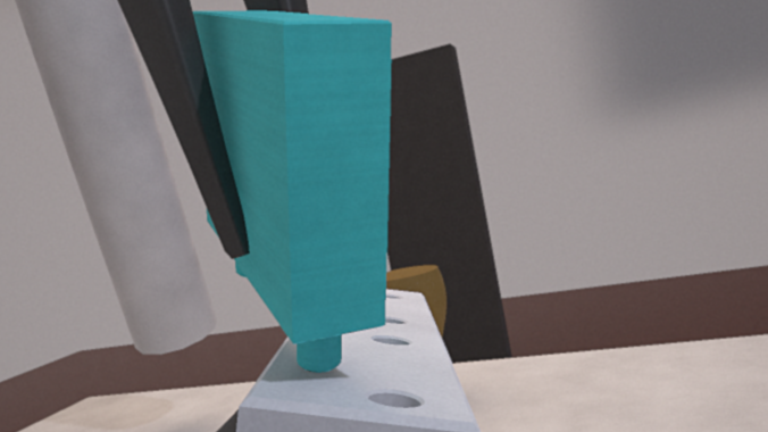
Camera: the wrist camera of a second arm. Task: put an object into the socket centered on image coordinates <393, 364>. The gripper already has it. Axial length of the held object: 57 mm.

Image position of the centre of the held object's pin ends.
[281, 311]
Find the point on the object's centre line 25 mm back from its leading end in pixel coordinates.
[277, 191]
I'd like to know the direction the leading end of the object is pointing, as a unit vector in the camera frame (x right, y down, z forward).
[-0.01, 0.94, 0.33]
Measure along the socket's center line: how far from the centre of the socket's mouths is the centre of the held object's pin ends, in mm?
6.0 mm
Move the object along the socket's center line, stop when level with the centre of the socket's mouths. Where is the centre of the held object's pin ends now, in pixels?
[278, 340]
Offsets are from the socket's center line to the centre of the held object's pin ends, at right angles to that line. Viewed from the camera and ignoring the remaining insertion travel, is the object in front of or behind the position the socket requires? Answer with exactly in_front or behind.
behind
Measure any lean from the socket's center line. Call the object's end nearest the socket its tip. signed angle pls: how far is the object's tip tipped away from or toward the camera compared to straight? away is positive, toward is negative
+16.5°
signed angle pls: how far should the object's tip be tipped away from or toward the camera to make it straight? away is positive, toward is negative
-16.5°
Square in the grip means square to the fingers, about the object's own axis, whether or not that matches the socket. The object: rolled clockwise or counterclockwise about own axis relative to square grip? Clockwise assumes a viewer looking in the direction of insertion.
Clockwise
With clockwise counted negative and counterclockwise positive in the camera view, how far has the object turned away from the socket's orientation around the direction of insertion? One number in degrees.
+26.7°
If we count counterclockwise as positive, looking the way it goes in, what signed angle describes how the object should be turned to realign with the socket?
-26.7°
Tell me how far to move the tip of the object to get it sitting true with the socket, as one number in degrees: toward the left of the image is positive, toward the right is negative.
5.7°
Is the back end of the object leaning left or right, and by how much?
Left, 5.7°
